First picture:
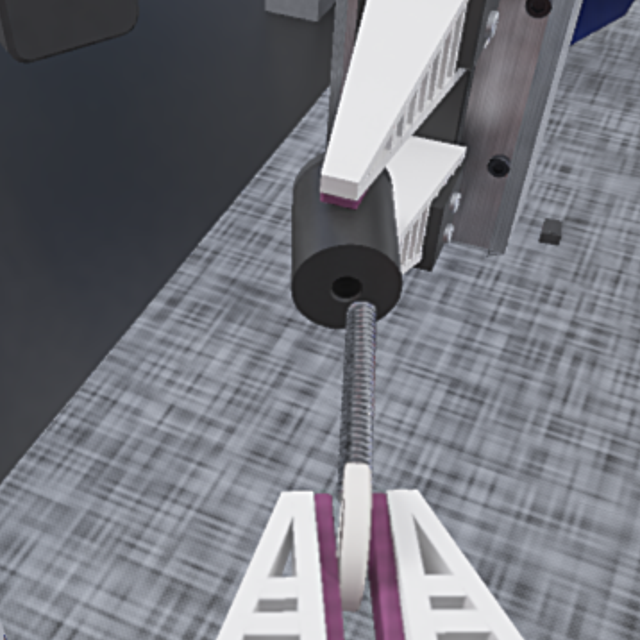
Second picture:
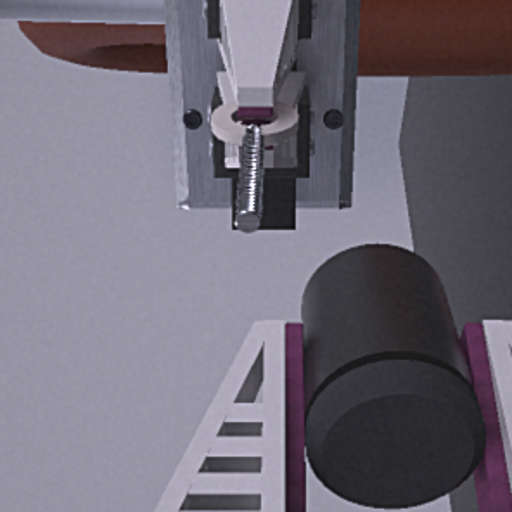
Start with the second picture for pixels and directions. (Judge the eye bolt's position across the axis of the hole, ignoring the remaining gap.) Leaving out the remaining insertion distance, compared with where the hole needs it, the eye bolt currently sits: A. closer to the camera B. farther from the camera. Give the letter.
A
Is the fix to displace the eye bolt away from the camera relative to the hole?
Yes
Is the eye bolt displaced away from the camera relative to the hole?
No
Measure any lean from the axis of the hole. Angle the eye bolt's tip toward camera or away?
toward
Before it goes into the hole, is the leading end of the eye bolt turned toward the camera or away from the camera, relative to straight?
away
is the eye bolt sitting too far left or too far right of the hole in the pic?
too far left
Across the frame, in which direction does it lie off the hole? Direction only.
left
